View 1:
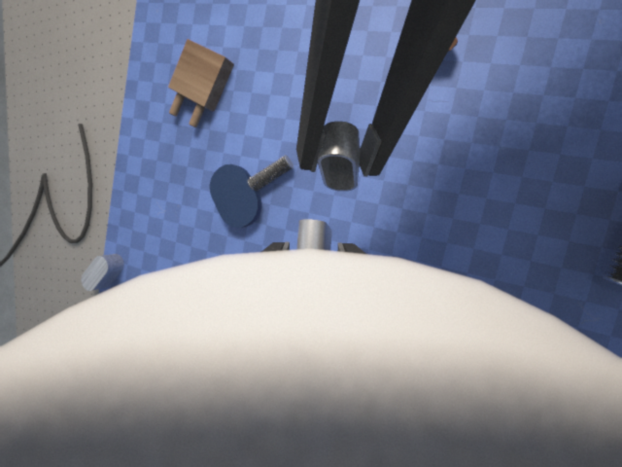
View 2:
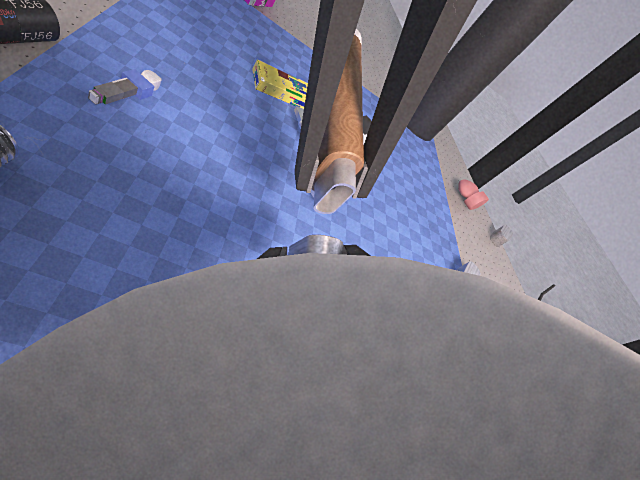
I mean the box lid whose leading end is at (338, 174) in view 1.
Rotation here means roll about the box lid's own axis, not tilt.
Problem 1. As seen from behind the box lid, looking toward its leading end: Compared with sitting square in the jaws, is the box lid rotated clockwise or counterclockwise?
clockwise
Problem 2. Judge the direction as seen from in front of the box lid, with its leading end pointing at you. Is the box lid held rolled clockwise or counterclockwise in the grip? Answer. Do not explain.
counterclockwise
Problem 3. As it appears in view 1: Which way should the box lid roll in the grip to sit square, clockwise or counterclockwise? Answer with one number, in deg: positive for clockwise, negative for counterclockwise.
24
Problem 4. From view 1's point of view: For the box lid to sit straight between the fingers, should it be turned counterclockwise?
no
